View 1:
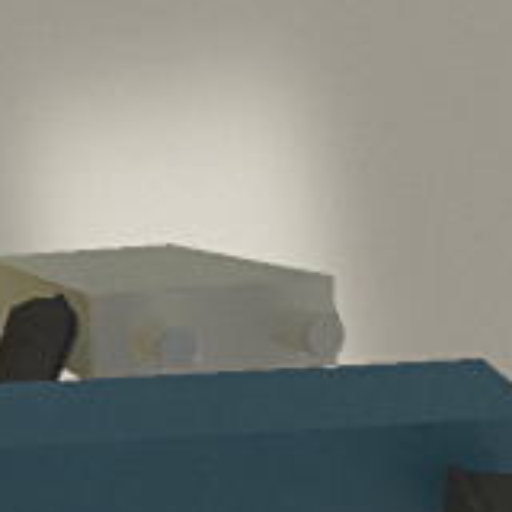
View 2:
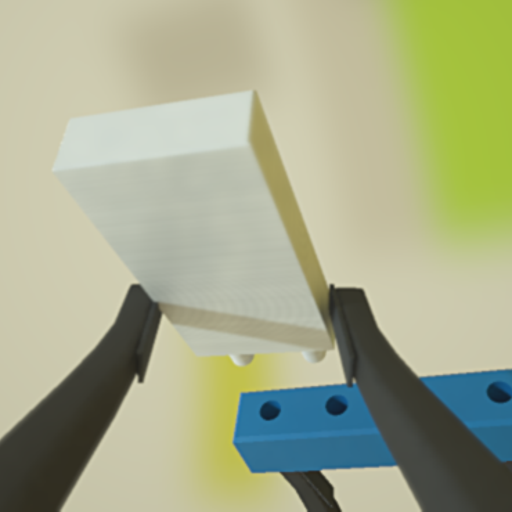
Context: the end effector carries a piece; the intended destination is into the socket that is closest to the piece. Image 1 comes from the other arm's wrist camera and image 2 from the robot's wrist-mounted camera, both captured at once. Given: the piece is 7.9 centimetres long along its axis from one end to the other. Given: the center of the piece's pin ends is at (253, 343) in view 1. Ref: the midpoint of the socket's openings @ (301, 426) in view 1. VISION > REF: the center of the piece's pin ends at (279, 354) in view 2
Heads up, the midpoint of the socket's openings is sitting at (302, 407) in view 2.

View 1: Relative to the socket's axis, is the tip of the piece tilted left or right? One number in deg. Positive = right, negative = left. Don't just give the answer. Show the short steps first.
Tip at (253, 343)
50 mm back along its center line: (130, 300)
If it were straight, that would be at (157, 225)
The difference has a component of 27.5 px left
At about 6.82 px/mm, that's 27.5 / 6.82 = 4.0 mm
Its back end leans asin(4.0 / 50) = 5° that way, so its tip points right
Final answer: +5

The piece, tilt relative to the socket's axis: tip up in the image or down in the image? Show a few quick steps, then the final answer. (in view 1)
Tip at (253, 343)
50 mm back along its center line: (130, 300)
If it were straight, that would be at (157, 225)
The difference has a component of 71.4 px down in the image
At about 6.66 px/mm, that's 71.4 / 6.66 = 10.7 mm
Its back end leans asin(10.7 / 50) = 12° that way, so its tip points up in the image
Final answer: up

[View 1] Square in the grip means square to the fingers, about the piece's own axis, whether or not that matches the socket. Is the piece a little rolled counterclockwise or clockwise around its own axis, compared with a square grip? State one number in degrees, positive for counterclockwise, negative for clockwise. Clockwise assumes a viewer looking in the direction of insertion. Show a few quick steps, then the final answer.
Across its tip, its midline runs from (252, 320) to (254, 366)
Square in the fingers, that would run from (254, 319) to (253, 366)
So it's rolled about 4° clockwise
Final answer: -4

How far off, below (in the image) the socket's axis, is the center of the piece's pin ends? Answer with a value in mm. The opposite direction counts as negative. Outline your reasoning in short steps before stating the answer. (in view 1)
Tip at (253, 343), socket at (301, 426)
Gap along the axis ≈ 19.2 mm
Pushed straight in, it lands at (306, 408)
Its miss has a component of 18.3 px up in the image
Scale that way ≈ 9.27 px/mm
Offset = 18.3 / 9.27 = 2.0 mm
Final answer: -2.0

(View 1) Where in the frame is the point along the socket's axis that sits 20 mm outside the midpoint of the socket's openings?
(247, 357)

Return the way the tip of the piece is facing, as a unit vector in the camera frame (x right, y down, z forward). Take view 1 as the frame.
[0.23, 0.05, -0.97]

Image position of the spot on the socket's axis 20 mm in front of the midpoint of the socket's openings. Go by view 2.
(278, 359)

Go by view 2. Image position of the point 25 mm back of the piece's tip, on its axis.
(250, 304)

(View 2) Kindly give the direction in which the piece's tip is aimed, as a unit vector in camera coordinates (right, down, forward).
[0.27, 0.62, 0.74]

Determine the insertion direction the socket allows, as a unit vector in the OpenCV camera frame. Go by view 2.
[0.33, 0.76, 0.56]

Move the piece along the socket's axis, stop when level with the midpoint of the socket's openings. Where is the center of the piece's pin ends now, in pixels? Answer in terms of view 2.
(302, 400)
